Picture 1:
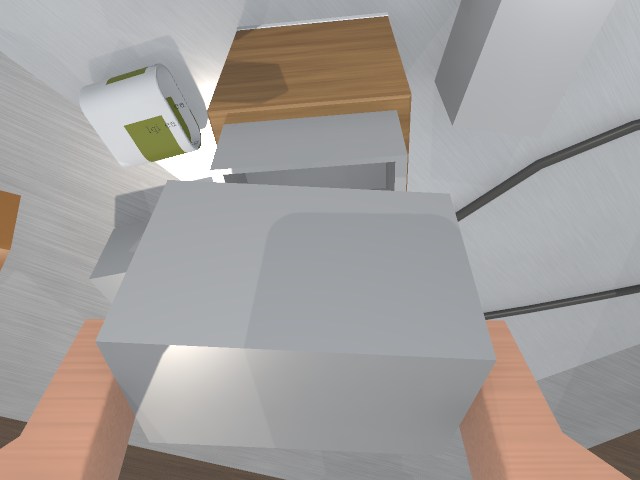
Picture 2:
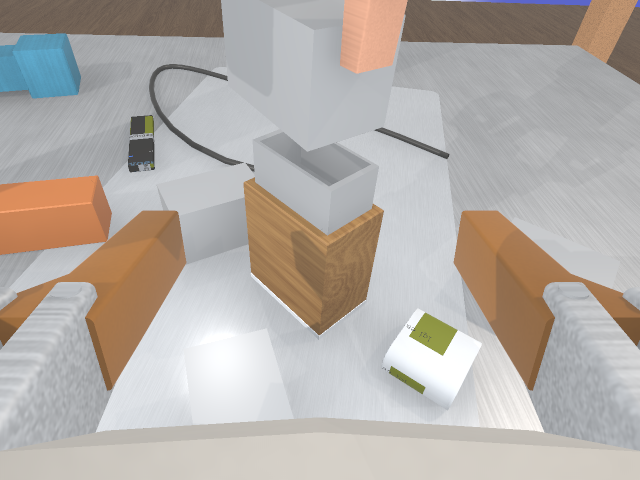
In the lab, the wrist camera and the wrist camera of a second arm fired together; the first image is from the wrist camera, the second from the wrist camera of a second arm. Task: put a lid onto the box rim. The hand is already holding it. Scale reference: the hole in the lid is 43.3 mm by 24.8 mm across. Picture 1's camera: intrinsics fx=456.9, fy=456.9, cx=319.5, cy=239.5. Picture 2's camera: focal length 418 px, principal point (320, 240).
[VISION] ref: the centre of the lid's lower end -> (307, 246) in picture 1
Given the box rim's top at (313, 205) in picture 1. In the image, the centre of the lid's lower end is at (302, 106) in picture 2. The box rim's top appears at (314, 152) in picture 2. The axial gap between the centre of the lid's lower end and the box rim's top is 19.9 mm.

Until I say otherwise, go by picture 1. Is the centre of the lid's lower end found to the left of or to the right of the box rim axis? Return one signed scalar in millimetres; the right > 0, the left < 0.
-1

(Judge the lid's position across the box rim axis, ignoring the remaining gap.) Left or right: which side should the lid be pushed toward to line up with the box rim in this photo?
right

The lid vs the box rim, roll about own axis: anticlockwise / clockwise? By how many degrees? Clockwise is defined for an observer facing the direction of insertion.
8° clockwise

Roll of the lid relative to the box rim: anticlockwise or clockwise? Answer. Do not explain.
Clockwise

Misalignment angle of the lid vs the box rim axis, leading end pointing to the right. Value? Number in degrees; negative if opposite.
+1

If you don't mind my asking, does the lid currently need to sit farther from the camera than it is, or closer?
farther

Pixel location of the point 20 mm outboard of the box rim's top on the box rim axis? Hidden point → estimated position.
(311, 269)

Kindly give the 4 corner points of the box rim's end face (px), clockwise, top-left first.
(209, 170), (407, 155), (403, 237), (234, 248)

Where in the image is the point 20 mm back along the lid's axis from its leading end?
(301, 334)

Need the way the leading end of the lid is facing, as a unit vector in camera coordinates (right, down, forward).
[0.03, -0.69, 0.72]

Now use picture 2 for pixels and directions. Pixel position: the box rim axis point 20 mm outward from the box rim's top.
(316, 100)

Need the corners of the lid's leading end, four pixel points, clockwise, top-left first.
(228, 86), (298, 71), (383, 127), (307, 152)

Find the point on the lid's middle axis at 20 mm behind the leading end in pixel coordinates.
(305, 42)

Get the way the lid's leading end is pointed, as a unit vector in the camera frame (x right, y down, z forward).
[-0.07, 0.72, 0.69]

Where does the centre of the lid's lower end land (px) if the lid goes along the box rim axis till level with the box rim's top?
(301, 158)

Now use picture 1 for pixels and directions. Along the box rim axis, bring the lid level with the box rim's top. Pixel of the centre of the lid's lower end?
(309, 183)
